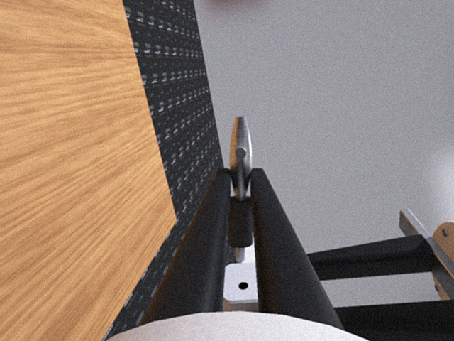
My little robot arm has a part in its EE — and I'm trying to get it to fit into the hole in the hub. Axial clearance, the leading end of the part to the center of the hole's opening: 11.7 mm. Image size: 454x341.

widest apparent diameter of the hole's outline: 10 px
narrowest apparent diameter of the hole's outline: 8 px
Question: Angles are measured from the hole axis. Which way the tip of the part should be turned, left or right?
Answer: It should be turned to the right.
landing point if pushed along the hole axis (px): [242, 274]
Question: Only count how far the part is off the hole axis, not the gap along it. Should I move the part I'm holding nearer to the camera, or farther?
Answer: I should move it nearer.
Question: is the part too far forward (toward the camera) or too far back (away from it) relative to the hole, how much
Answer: too far back, 9.0 mm
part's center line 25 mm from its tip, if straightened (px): [235, 225]
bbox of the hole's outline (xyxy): [238, 281, 248, 289]
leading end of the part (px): [240, 259]
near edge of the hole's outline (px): [243, 289]
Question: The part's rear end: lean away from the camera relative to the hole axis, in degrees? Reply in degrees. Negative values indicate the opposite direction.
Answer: 4
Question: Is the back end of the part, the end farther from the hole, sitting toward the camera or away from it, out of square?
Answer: Away from it
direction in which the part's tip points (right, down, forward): [0.02, 0.93, 0.36]
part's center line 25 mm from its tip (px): [240, 223]
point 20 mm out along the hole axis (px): [239, 259]
